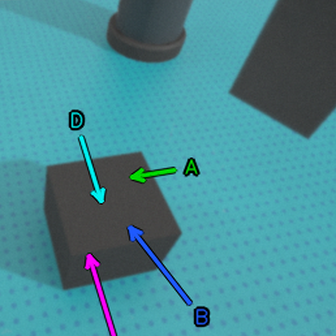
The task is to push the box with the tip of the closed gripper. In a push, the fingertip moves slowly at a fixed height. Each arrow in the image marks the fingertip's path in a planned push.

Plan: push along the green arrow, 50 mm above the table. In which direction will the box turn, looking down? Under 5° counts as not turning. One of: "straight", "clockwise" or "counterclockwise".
counterclockwise
